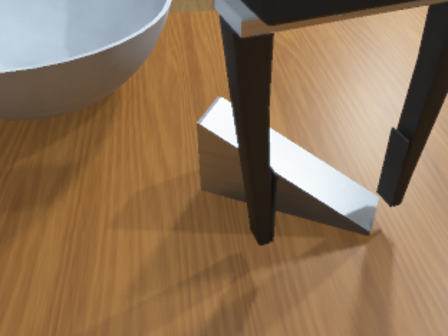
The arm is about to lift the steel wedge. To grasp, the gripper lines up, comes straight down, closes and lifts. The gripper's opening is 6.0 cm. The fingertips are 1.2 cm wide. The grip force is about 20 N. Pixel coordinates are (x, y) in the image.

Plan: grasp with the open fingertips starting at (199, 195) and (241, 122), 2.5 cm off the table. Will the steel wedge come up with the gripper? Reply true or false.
true
